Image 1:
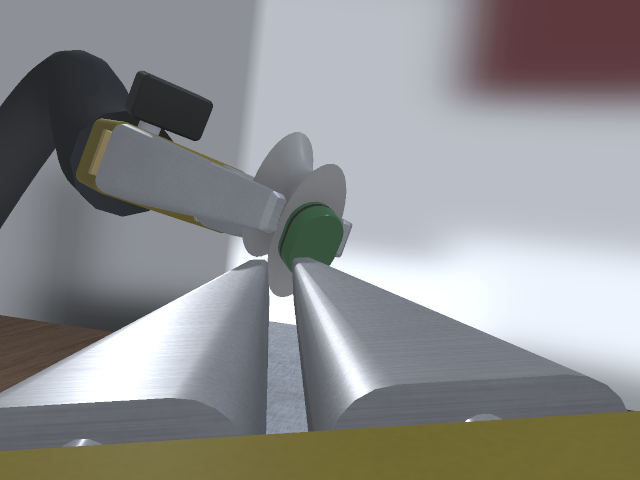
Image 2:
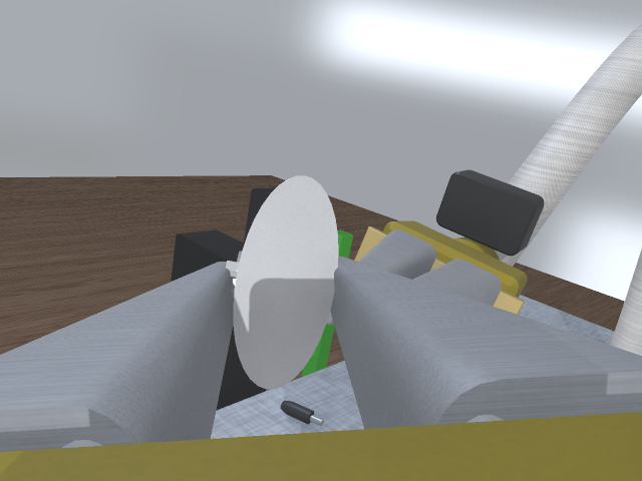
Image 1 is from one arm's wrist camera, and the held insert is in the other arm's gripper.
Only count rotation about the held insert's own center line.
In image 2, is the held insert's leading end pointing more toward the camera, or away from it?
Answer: away
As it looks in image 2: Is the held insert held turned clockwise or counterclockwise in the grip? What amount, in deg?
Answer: clockwise, 13°
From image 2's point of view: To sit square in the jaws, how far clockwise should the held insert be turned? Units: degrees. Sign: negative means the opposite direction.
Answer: -13
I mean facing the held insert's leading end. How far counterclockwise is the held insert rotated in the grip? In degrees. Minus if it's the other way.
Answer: 13
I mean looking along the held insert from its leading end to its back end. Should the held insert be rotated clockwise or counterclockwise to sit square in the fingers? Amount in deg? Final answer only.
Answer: clockwise, 13°
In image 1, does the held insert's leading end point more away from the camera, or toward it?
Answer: toward
